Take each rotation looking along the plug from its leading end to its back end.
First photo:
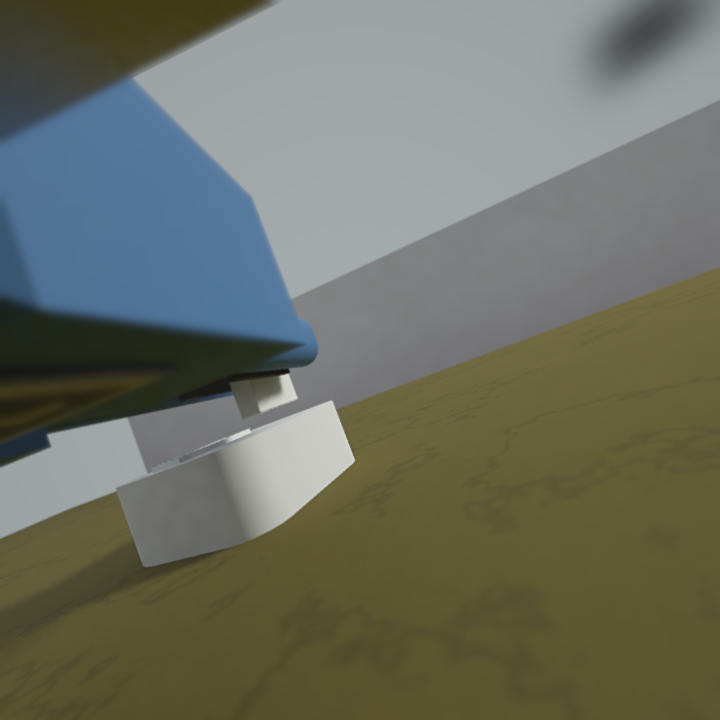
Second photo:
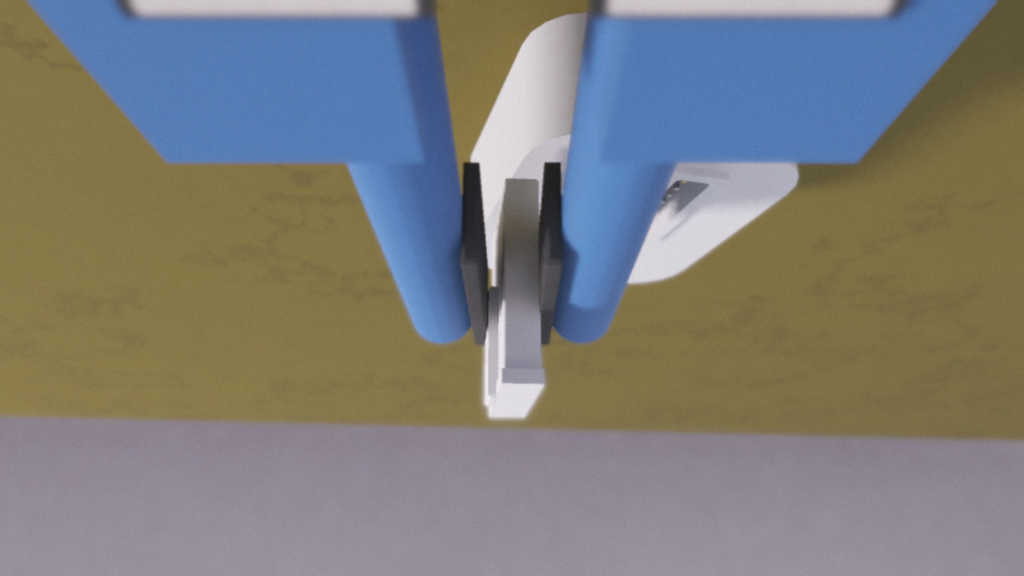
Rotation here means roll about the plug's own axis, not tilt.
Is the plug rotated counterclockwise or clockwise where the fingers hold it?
counterclockwise
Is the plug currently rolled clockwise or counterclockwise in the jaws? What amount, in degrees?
counterclockwise, 5°
